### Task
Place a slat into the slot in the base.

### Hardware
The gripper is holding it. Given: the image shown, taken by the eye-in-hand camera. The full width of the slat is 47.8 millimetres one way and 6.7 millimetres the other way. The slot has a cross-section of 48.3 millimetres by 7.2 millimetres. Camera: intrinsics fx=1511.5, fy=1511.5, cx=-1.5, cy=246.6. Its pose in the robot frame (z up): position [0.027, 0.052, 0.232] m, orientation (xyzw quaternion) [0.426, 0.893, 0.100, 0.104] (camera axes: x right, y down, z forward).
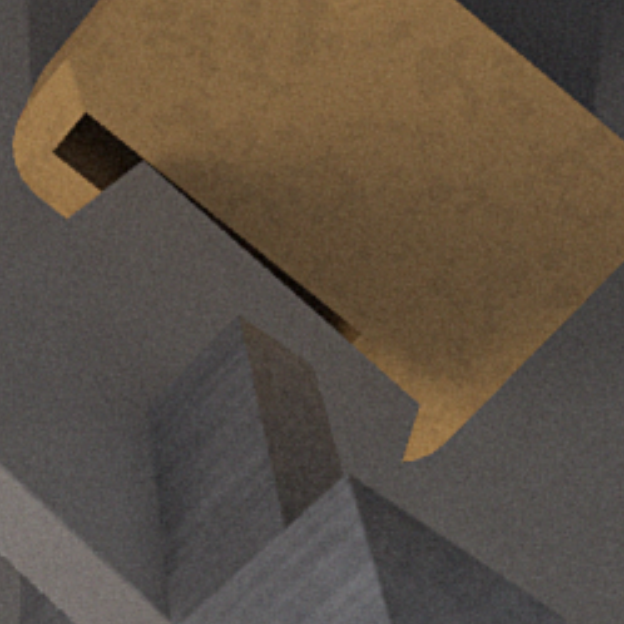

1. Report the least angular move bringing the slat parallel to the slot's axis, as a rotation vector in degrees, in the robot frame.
[-12, -10, 0]

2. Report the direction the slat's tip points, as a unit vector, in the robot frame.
[-0.17, 0.20, -0.96]

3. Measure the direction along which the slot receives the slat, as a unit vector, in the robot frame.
[0.00, 0.00, -1.00]

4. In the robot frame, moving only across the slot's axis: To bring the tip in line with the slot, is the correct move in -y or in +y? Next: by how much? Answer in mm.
-y, 9.3 mm

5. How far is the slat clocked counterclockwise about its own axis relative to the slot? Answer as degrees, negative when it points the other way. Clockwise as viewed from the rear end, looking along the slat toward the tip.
0

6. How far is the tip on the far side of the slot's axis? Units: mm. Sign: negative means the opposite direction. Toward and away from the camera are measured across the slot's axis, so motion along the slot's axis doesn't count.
+7.1

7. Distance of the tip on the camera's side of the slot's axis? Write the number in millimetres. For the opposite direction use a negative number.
-7.1

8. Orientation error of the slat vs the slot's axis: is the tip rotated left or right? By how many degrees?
Right, 15 degrees

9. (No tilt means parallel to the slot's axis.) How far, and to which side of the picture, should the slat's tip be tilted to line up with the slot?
15° to the left

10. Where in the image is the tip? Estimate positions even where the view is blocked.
x=264, y=297

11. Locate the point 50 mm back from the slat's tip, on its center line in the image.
x=163, y=440

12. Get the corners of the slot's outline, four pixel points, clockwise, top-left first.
x=85, y=111, x=362, y=333, x=326, y=371, x=51, y=152

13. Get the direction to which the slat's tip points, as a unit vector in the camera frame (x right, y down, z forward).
[0.36, -0.26, 0.89]

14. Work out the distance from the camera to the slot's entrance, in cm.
20.6 cm

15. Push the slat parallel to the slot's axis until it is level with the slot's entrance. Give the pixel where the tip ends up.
x=261, y=285

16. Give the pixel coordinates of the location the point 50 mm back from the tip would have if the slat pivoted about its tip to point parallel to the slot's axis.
x=298, y=447
